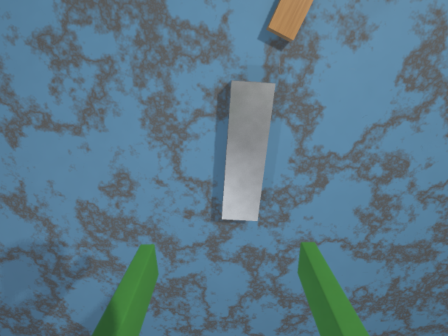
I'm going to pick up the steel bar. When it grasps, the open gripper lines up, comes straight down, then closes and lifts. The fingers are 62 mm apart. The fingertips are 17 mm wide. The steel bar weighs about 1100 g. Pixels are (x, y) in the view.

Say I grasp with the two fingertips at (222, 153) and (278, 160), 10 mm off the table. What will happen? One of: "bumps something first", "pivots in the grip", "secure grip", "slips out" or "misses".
secure grip
